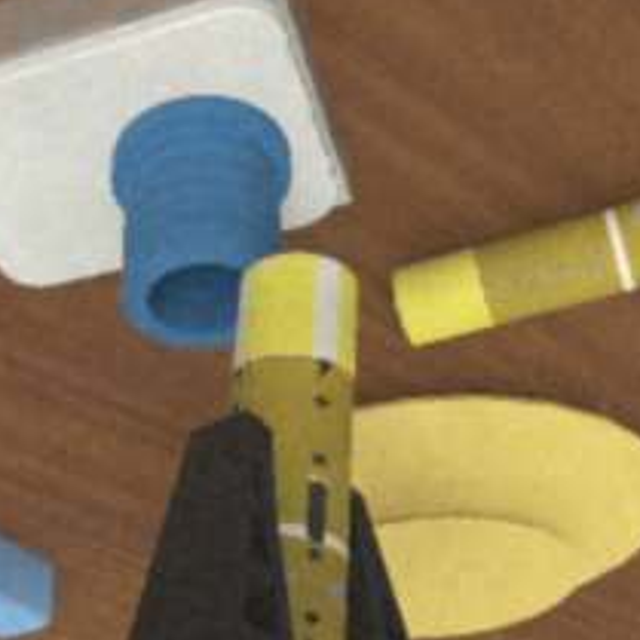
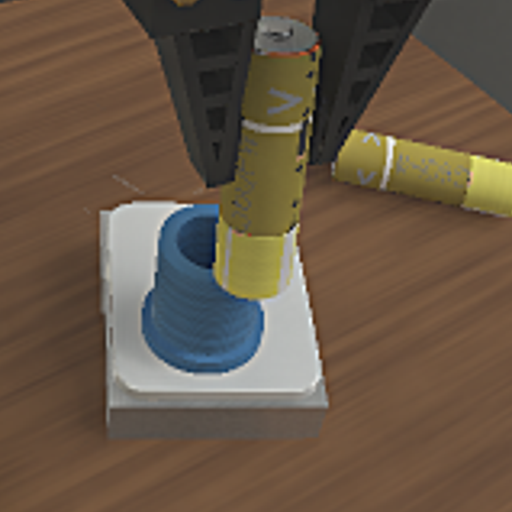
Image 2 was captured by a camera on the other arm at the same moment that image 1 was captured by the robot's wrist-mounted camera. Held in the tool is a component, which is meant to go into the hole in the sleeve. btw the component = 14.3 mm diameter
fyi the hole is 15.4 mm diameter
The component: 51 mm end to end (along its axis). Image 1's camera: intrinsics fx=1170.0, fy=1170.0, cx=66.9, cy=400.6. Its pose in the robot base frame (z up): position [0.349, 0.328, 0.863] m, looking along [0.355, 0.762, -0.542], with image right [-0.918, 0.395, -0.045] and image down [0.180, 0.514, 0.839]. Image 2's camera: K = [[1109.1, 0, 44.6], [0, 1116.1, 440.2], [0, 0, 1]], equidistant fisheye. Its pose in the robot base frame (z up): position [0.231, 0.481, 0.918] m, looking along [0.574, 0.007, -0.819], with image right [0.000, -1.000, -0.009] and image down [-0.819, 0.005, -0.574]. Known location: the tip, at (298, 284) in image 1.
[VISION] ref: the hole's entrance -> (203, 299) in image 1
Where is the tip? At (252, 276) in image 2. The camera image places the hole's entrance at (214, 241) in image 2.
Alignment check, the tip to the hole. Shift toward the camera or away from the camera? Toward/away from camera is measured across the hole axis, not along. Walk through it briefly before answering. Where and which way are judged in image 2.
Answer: Image 2: tip at (252, 276), hole at (214, 241)
Image 1: tip at (298, 284), hole at (203, 299)
Let g be the gap along the axis, d the offset away from image 2's camera, and s the offset to the right in image 2
s ≈ 8.2 mm
In image 2 it looks -5.2 mm out along the axis: 0.72 g + 0.7 d - 0.02 s = -5.2
In image 1 it looks 11.9 mm across the axis (right is positive): -1.0 d - 0.06 s = 11.9
Solving: g = 5.1 mm, d = -12.4 mm
So: away

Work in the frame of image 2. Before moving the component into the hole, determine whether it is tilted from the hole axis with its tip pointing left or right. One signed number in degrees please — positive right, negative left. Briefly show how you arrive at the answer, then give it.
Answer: Tip at (252, 276)
50 mm back along its center line: (277, 33)
If it were straight, that would be at (292, 54)
The difference has a component of 17.6 px left
At about 6.39 px/mm, that's 17.6 / 6.39 = 2.8 mm
Its tail end leans asin(2.8 / 50) = 3° that way, so its tip points right
So: 3

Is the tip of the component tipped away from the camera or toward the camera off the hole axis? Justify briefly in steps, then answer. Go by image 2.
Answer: If it were straight, the component would be seen about 44° from end-on
It's seen about 51° from end-on
Its tail end leans 51 - 44 = 7° away from the camera, so its tip points toward the camera
So: toward
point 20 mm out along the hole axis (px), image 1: (206, 425)
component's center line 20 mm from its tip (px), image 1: (289, 425)
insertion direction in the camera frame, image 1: [0.05, -0.84, 0.54]
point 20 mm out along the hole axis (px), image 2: (225, 164)
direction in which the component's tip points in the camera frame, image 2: [0.04, 0.67, 0.74]
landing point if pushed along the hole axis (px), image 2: (248, 294)
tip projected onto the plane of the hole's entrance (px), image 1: (296, 253)

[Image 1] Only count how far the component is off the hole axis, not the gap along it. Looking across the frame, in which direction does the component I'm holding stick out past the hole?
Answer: To the right.

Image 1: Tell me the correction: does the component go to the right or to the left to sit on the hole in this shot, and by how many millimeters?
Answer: To the left, 12.4 millimeters

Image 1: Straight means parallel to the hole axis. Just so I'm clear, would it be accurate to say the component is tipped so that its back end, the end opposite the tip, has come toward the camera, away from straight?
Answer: No

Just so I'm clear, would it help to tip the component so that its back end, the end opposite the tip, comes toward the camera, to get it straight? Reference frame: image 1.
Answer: Yes
